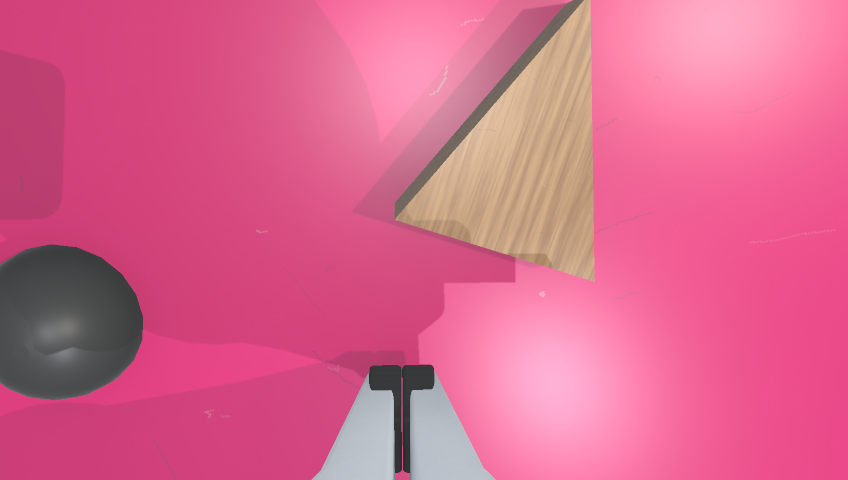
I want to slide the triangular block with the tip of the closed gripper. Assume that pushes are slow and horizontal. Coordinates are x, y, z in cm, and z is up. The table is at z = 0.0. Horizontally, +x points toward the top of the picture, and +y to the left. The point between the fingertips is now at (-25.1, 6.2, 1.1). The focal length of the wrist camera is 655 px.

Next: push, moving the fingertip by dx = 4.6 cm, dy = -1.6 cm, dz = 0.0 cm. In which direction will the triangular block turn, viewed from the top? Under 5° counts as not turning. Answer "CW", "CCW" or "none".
CW
